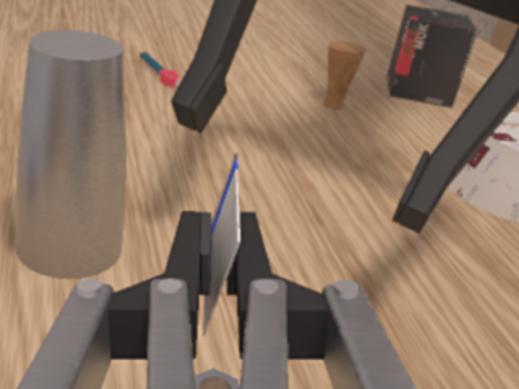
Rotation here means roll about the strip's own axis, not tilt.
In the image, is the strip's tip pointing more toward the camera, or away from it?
away
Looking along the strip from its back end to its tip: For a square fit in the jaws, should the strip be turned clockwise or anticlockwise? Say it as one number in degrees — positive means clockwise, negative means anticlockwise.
-17
